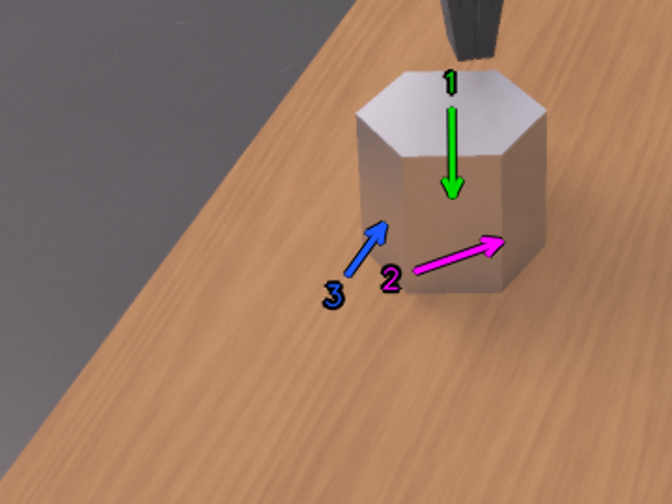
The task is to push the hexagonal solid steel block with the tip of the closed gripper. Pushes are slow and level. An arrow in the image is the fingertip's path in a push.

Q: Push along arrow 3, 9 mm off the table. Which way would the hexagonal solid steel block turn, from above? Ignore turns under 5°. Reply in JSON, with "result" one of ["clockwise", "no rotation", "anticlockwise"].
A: {"result": "clockwise"}
